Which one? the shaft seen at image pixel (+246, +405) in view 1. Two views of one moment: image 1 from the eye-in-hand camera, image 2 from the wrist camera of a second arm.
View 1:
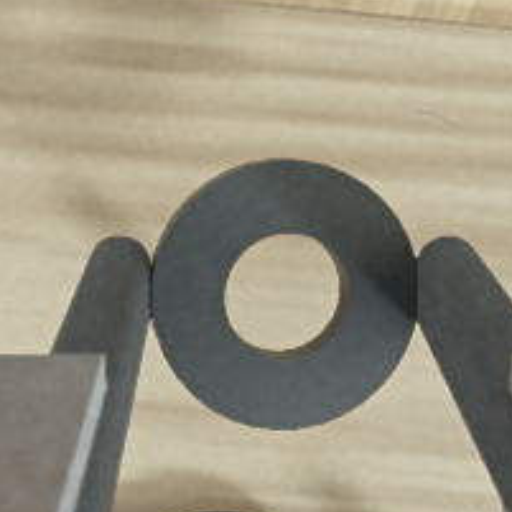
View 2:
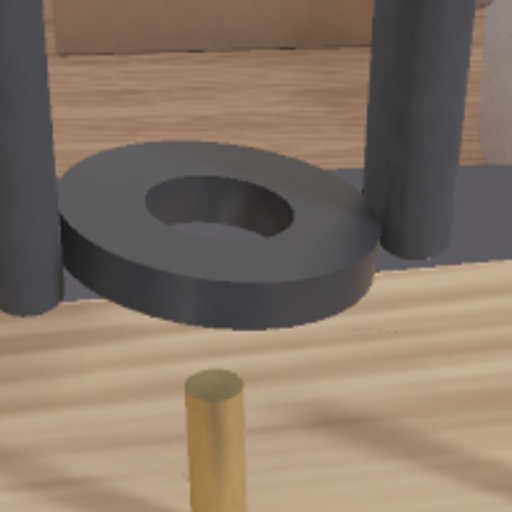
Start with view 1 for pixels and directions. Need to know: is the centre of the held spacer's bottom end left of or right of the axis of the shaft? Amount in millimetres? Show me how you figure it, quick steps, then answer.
Leading end at (279, 290), shaft at (246, 405)
Gap along the axis ≈ 5.5 mm
Pushed straight on, it lands at (278, 283)
Its miss has a component of 31.0 px right
Scale that way ≈ 6.89 px/mm
Offset = 31.0 / 6.89 = 4.5 mm
=> right, 4.5 mm

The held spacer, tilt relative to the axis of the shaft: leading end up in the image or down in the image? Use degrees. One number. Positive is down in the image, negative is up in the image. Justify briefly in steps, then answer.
Leading end at (279, 290)
10 mm back along its center line: (294, 302)
If it were straight, that would be at (283, 304)
The difference has a component of 2.2 px up in the image
At about 7.53 px/mm, that's 2.2 / 7.53 = 0.3 mm
Its back end leans asin(0.3 / 10) = 2° that way, so its leading end points down in the image
=> 2

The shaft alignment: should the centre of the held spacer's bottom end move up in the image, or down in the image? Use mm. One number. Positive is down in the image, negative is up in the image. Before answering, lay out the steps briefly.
Leading end at (279, 290), shaft at (246, 405)
Gap along the axis ≈ 5.5 mm
Pushed straight on, it lands at (278, 283)
Its miss has a component of 122.5 px up in the image
Scale that way ≈ 6.74 px/mm
Offset = 122.5 / 6.74 = 18.2 mm
=> 18.2

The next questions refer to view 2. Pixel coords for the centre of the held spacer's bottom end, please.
(214, 254)

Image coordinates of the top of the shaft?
(214, 385)

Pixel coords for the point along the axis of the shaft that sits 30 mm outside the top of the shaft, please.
(203, 125)

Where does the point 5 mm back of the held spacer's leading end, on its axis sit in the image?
(219, 213)

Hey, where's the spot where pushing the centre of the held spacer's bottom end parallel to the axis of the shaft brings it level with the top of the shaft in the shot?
(216, 297)
